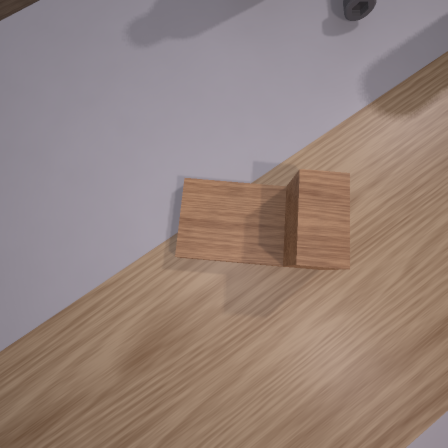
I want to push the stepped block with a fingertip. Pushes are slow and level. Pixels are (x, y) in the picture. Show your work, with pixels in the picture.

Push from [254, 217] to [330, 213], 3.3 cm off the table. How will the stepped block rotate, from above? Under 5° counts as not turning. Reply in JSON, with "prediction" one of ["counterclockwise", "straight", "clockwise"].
Center of mass: [278, 223]
Looking along the push, its line passes 0.2 cm left of the center of mass.
That leaves almost no lever to turn it.
Answer: {"prediction": "straight"}
